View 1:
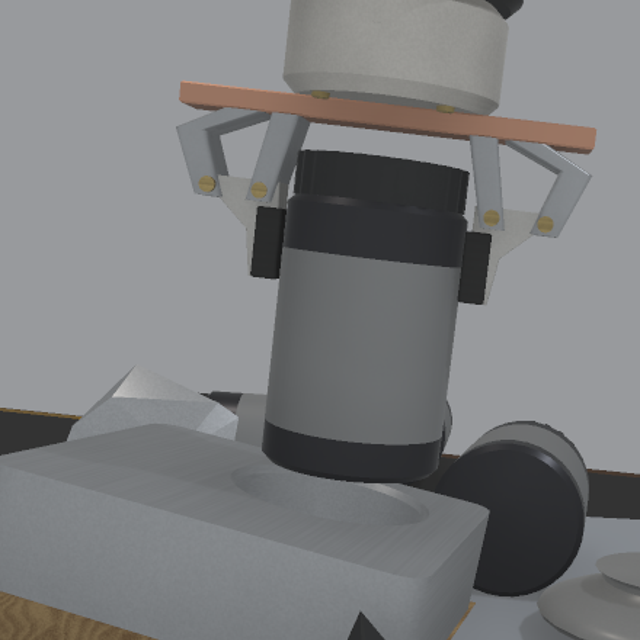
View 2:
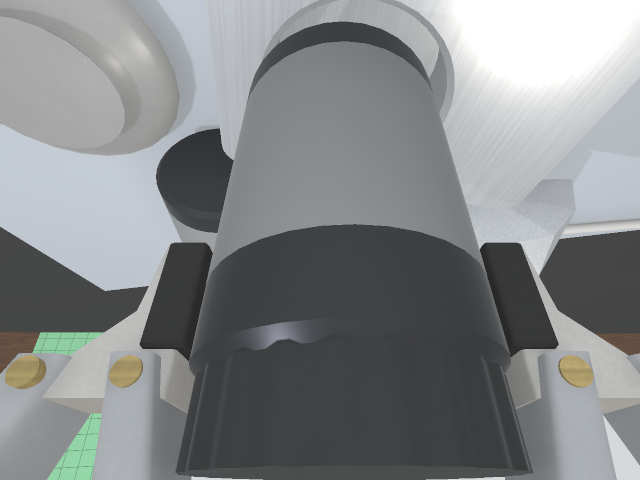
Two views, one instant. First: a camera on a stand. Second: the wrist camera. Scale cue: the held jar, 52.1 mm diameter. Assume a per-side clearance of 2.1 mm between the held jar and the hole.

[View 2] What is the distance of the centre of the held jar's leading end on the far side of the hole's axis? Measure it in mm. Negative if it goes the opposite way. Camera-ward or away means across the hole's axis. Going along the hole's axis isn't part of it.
-3

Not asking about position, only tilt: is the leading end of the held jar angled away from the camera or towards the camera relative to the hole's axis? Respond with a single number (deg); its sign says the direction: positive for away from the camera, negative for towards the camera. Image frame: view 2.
2

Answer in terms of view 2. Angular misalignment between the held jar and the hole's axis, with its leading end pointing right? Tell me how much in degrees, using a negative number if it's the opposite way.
-5
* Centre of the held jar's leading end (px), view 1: (349, 462)
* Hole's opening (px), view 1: (331, 493)
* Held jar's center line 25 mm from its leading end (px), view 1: (359, 379)
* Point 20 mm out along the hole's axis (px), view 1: (344, 428)
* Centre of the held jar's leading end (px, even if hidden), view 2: (339, 113)
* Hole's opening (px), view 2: (354, 100)
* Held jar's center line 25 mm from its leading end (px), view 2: (341, 174)
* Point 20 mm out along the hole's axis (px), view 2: (350, 143)
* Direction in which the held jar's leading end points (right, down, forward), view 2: [0.00, -0.81, 0.58]
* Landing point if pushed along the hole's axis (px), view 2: (342, 91)
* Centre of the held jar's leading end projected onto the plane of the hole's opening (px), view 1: (342, 498)
